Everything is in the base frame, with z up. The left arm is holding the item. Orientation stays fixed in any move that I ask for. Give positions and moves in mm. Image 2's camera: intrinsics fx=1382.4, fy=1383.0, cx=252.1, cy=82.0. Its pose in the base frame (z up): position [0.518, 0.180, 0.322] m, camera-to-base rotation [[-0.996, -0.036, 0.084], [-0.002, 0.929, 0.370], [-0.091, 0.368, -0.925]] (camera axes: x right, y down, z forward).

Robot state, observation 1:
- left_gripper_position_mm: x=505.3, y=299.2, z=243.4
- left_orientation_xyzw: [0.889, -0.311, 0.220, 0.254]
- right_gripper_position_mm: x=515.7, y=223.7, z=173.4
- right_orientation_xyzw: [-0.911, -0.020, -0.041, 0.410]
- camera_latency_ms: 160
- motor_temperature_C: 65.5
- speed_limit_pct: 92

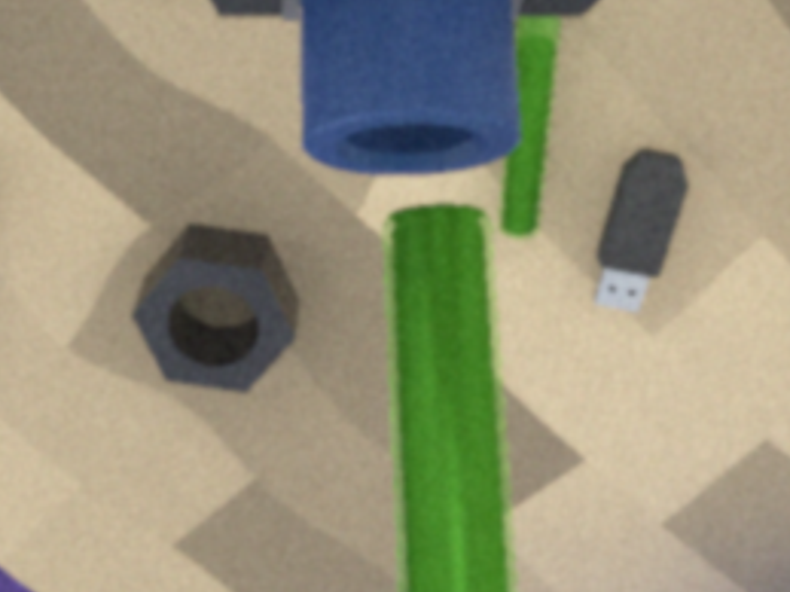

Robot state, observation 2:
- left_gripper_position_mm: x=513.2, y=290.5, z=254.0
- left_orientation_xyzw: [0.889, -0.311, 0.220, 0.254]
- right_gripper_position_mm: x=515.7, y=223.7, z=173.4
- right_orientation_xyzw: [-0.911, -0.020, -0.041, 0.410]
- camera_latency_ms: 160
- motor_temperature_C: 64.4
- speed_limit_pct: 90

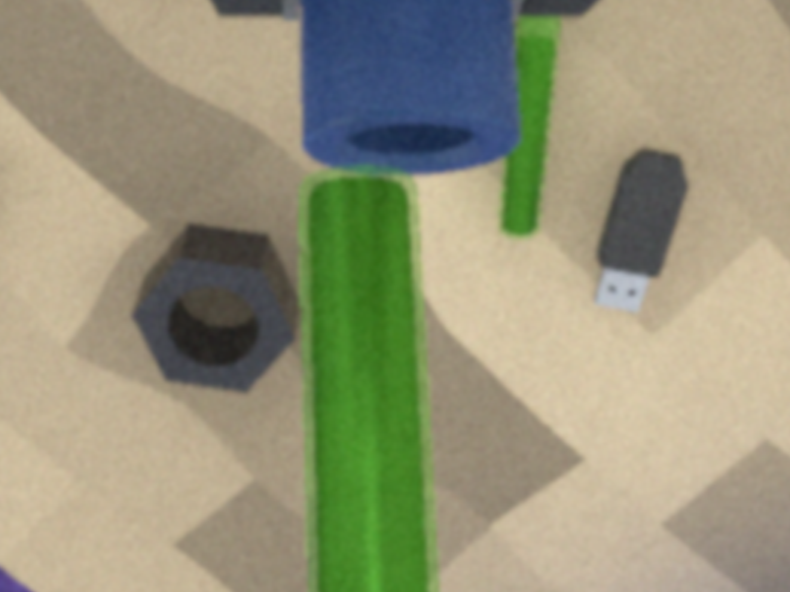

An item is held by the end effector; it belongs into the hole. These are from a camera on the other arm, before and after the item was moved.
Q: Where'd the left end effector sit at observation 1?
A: x=505.3, y=299.2, z=243.4
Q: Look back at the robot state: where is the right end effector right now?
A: x=515.7, y=223.7, z=173.4
